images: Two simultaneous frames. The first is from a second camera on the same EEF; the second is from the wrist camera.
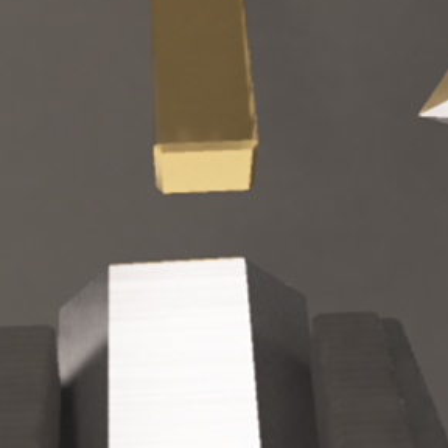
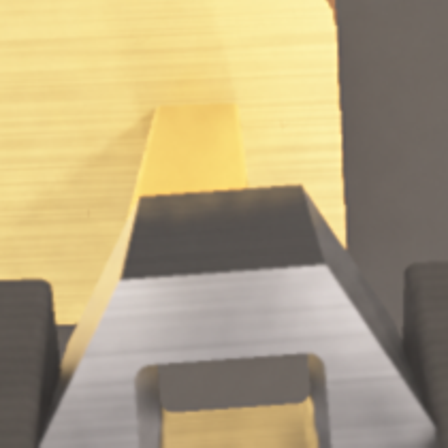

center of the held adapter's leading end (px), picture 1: (182, 300)
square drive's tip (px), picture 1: (206, 171)
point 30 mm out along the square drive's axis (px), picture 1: (221, 424)
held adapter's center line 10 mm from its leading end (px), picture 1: (185, 389)
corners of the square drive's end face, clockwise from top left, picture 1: (160, 153), (252, 149), (248, 189), (163, 192)
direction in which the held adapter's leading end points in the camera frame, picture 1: [-0.04, -0.80, 0.60]
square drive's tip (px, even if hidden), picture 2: (191, 280)
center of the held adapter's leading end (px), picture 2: (230, 331)
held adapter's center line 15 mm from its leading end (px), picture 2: (233, 393)
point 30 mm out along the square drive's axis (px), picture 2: (185, 388)
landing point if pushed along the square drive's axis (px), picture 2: (228, 280)
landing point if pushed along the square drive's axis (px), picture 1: (177, 172)

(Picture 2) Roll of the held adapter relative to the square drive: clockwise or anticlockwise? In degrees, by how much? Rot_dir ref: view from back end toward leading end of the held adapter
1.8° anticlockwise

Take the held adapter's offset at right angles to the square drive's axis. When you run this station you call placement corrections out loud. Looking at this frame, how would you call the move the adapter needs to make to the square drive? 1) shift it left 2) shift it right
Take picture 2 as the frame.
1

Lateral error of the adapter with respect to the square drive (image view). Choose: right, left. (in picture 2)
Right

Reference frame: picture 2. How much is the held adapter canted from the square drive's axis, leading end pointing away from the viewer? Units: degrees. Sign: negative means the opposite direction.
0.0
